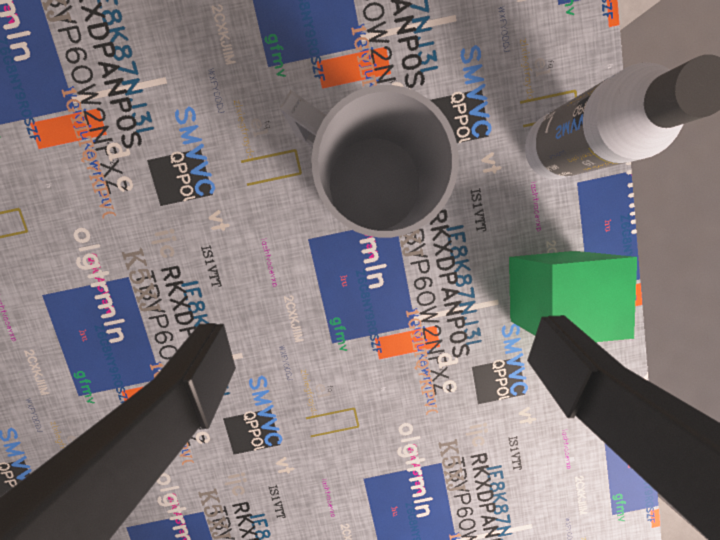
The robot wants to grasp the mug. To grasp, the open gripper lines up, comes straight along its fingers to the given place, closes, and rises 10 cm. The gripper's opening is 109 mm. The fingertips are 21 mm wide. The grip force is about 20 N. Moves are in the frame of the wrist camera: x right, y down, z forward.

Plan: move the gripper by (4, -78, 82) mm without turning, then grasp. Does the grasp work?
Yes.

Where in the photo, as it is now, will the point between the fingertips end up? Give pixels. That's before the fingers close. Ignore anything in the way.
(379, 187)
